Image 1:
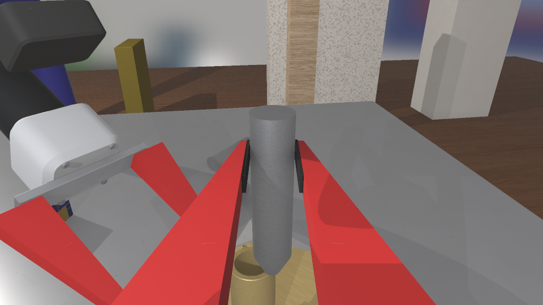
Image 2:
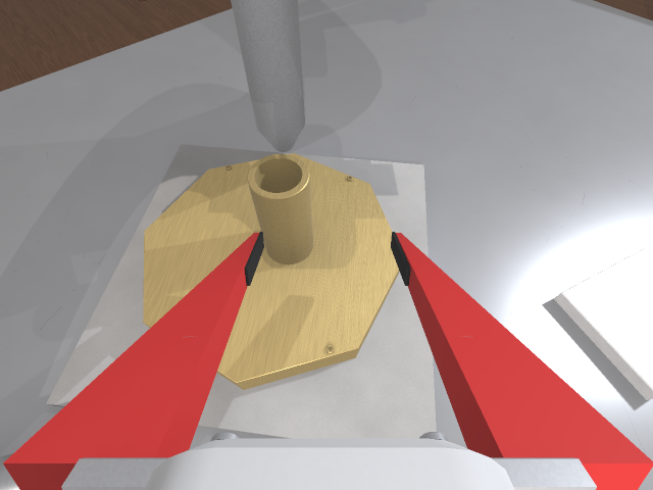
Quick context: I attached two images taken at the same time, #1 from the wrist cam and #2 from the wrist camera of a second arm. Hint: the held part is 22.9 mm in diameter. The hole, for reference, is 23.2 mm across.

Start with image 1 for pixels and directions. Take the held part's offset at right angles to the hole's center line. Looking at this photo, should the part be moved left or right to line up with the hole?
It should be moved left.
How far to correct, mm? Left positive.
13 mm
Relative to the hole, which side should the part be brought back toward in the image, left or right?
Left
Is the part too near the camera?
Yes
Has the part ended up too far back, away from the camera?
No
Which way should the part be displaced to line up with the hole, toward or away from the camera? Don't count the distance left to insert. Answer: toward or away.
away
